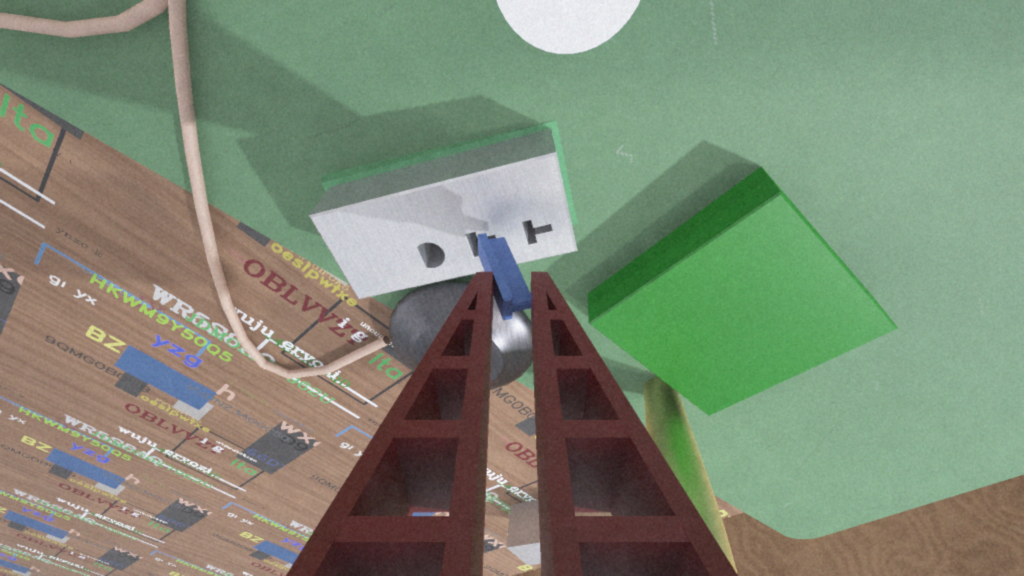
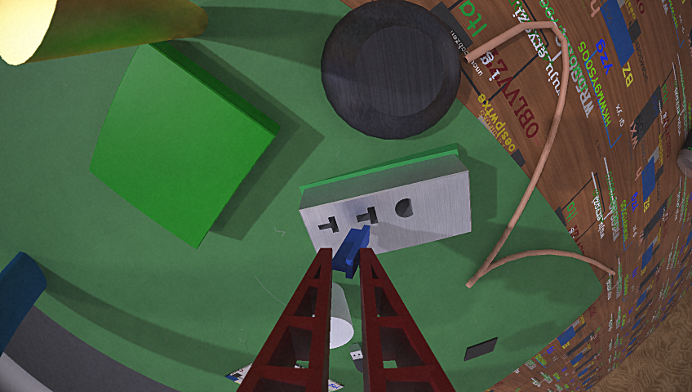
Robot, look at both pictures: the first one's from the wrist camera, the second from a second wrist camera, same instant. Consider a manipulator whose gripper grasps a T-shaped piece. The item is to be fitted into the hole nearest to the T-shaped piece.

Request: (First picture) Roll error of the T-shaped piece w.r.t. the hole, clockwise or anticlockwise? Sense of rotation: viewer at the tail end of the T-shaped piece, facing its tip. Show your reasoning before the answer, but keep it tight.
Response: Across its tip, its midline runs from (479, 243) to (502, 240)
Matched to the hole, that would run from (479, 246) to (501, 237)
So it's rolled about 15° clockwise
So: Clockwise

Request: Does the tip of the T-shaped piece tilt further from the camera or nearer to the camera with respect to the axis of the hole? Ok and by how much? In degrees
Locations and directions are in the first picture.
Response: Nearer, 5°

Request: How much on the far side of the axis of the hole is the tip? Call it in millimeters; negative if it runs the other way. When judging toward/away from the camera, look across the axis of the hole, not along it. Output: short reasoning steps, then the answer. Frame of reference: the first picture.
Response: The first picture: tip at (490, 241), hole at (483, 243)
The second picture: tip at (360, 232), hole at (366, 217)
Let g be the gap along the axis, d the offset away from the first picture's camera, and s the offset to the right in the first picture
s ≈ 2.3 mm
In the first picture it looks -0.6 mm out along the axis: 0.53 g + 0.85 d - 0.01 s = -0.6
In the second picture it looks 5.8 mm out along the axis: 0.54 g - 0.82 d - 0.19 s = 5.8
Solving: g = 5.4 mm, d = -4.0 mm
So: -4.0

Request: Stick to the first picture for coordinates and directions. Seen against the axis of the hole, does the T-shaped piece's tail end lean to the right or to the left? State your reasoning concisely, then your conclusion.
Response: Tip at (490, 241)
20 mm back along its center line: (510, 287)
If it were straight, that would be at (488, 282)
The difference has a component of 22.9 px to the right
At about 3.87 px/mm, that's 22.9 / 3.87 = 5.9 mm
Its tail end leans asin(5.9 / 20) = 17° that way, so its tip points to the left
So: Right
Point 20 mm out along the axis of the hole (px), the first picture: (479, 282)
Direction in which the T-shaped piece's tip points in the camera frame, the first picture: [-0.28, -0.67, 0.69]
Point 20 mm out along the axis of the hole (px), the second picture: (369, 246)
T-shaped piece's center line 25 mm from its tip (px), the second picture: (343, 264)
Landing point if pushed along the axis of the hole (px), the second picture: (360, 224)
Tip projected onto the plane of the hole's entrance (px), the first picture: (491, 232)

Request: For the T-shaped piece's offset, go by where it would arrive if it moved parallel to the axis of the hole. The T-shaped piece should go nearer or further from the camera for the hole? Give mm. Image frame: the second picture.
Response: Nearer, 3.5 mm.

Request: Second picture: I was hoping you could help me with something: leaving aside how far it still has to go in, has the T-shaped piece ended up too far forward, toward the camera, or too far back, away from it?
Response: back
